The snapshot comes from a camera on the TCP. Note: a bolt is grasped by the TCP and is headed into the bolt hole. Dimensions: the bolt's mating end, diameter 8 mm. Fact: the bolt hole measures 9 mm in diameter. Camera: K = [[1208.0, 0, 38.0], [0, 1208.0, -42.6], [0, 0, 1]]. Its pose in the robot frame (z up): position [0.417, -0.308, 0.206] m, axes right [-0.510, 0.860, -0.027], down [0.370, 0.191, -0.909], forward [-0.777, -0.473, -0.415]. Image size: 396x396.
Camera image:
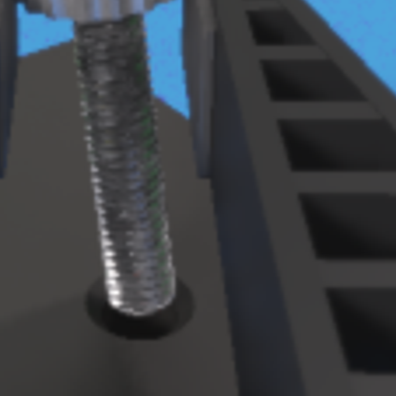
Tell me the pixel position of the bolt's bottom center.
[142, 294]

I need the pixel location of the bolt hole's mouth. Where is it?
[139, 302]

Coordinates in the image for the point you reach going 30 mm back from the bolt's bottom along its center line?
[113, 65]

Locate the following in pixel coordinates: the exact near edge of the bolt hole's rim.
[139, 328]

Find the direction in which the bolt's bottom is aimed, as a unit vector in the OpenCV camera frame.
[0.13, 0.92, 0.37]

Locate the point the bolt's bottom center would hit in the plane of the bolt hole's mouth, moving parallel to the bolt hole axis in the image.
[142, 298]

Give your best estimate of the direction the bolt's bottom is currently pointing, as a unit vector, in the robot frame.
[-0.02, 0.11, -0.99]

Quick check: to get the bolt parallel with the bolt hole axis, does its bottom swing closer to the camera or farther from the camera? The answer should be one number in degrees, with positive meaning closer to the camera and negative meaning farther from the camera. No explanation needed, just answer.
-2.0

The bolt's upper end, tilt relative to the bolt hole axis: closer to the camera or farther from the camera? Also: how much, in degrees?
farther, 2.0°

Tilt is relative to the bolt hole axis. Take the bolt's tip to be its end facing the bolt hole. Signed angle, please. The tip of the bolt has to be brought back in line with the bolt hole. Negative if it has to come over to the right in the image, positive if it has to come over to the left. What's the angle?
6.3°

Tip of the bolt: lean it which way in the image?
Left

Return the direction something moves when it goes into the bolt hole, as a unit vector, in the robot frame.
[0.00, 0.00, -1.00]

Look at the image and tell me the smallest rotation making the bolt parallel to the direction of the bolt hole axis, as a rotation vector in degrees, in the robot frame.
[-7, -1, 0]
